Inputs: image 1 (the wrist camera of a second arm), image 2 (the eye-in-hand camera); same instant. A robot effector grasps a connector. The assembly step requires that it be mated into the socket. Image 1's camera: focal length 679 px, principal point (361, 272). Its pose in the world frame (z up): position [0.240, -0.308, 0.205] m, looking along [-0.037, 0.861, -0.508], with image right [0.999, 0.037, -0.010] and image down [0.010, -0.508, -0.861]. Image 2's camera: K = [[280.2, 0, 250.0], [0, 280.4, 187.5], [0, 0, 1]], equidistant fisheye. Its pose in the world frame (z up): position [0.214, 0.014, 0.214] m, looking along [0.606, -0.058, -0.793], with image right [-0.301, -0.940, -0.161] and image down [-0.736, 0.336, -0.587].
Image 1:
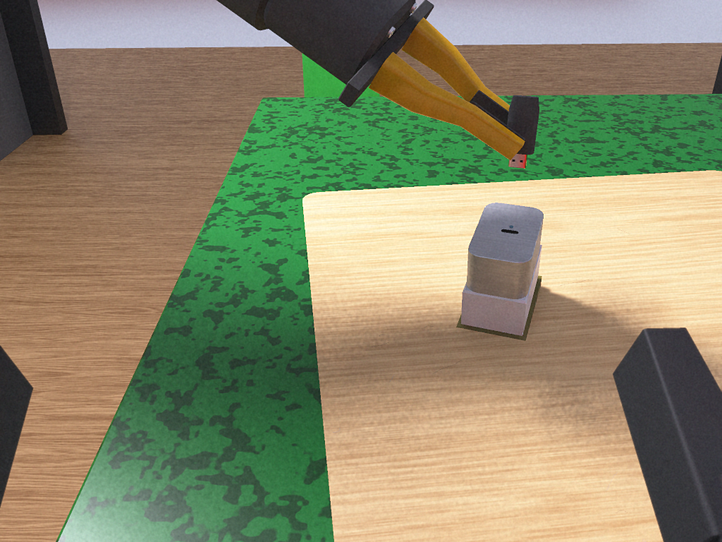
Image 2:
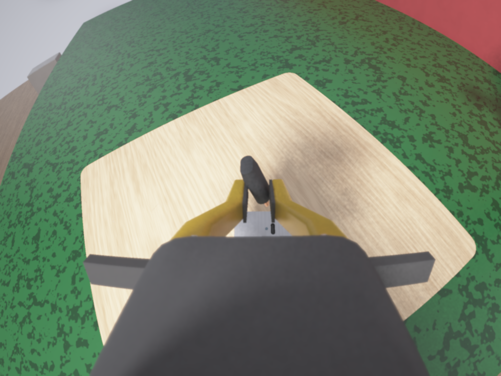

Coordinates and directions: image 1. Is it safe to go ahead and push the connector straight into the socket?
Not yet. Swing the connector's tail end 18 degrees towards the camera, pivoting on its tip. Shift the connector 1 mm left and 5 mm towards the camera. Then guide it straight in.

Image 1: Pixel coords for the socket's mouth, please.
(509, 231)

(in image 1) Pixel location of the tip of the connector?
(517, 167)

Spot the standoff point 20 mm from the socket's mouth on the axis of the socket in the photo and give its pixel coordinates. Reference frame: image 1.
(512, 197)

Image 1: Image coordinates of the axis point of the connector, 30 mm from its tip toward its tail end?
(525, 102)

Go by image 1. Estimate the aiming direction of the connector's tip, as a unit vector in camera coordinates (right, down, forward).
[-0.04, 0.94, 0.35]

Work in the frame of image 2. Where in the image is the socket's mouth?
(272, 228)

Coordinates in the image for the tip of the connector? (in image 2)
(266, 200)

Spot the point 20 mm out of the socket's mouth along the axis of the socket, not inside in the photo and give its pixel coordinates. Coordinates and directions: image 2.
(274, 213)

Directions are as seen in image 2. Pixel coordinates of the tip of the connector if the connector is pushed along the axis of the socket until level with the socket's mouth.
(265, 228)

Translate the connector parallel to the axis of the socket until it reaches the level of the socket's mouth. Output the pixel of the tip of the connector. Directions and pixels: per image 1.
(511, 226)

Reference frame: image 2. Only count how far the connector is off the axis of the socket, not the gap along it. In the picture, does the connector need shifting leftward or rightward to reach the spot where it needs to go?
It needs shifting rightward.

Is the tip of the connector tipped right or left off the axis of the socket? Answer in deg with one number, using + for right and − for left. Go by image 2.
+18
